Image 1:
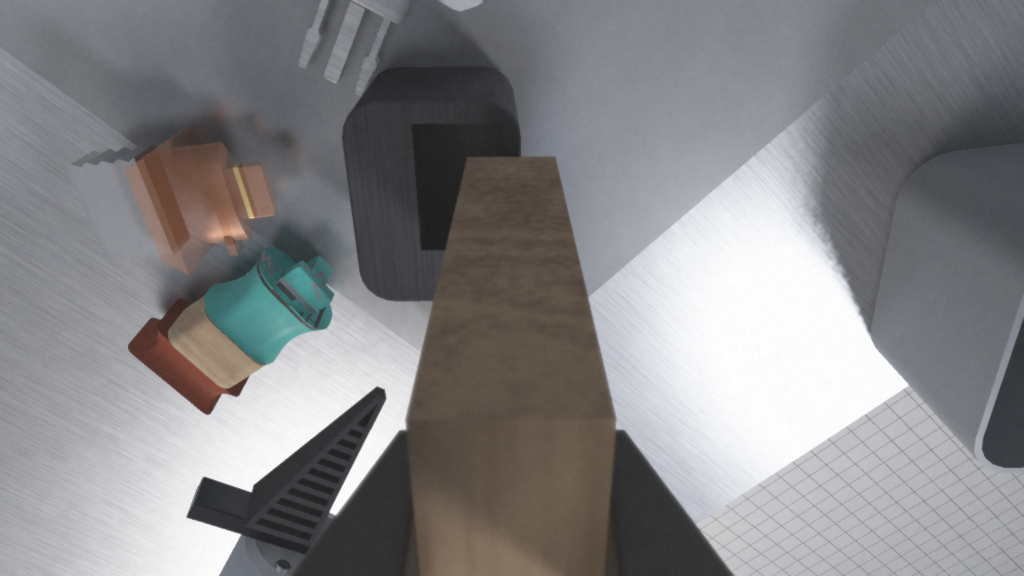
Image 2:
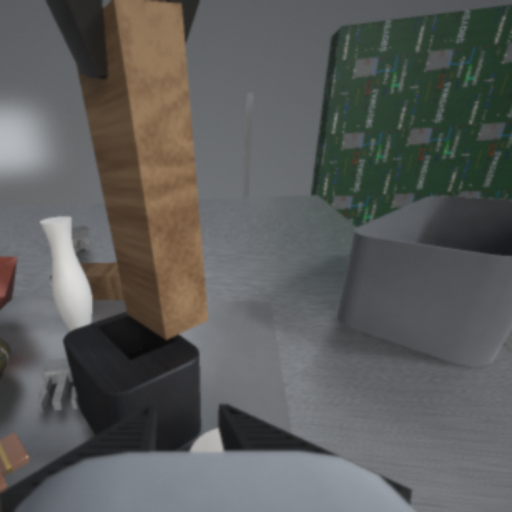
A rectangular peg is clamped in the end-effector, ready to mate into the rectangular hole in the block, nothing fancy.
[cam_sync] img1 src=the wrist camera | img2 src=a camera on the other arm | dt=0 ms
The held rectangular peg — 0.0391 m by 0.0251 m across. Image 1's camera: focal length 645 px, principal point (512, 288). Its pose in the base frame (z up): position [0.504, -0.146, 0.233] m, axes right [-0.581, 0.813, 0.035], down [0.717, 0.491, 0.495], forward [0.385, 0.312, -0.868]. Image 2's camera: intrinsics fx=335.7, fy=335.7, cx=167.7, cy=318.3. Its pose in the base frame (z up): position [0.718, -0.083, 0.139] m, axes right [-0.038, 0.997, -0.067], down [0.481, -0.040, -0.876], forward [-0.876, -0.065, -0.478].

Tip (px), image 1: (511, 221)
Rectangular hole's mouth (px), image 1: (459, 189)
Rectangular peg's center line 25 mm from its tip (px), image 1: (511, 255)
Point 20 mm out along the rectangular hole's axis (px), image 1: (457, 216)
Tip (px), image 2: (165, 317)
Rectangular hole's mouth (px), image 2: (134, 333)
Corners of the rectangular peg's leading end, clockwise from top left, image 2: (127, 313), (165, 299), (208, 320), (166, 339)
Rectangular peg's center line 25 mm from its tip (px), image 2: (158, 271)
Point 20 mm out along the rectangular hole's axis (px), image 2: (129, 299)
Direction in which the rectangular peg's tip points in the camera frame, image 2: [0.13, 0.88, 0.45]
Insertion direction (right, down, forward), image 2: [0.07, 0.88, 0.48]
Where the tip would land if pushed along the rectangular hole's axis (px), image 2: (166, 329)
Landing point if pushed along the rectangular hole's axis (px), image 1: (511, 211)

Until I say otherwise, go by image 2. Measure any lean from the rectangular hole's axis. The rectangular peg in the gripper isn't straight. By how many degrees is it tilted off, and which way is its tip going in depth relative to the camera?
2°, tip toward the camera

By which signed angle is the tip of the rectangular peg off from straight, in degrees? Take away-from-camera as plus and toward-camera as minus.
-2°

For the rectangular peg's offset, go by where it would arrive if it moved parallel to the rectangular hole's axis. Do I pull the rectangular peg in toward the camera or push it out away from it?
Pull it in toward the camera, 0.7 mm.

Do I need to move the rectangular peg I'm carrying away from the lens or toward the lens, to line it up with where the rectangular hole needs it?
I need to move it toward the lens.

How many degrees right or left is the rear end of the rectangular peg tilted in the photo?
3° left.

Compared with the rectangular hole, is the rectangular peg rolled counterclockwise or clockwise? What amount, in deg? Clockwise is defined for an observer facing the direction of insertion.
0 degrees

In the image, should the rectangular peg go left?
Yes

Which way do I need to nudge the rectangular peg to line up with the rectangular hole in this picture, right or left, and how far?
Left, 17.1 mm

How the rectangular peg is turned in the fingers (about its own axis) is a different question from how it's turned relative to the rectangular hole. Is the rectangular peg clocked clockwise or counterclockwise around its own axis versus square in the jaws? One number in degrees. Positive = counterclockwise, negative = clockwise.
0
